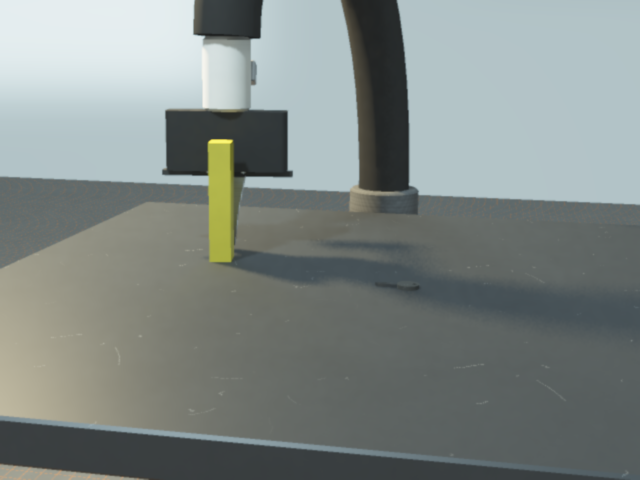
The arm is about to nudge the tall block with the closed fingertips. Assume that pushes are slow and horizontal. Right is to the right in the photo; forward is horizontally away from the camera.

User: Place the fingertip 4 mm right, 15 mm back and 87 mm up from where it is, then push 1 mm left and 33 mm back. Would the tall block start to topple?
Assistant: Yes
